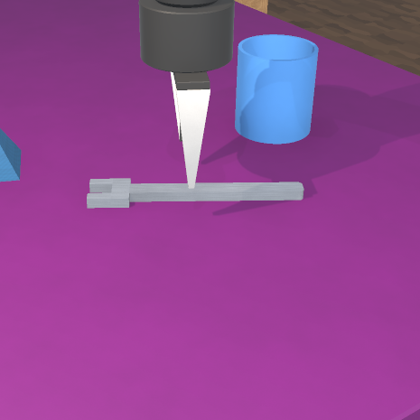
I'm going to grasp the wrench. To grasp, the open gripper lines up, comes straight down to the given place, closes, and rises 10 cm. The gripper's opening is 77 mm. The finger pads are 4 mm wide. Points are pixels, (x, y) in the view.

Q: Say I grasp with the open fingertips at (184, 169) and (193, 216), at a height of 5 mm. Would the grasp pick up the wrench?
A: Yes.
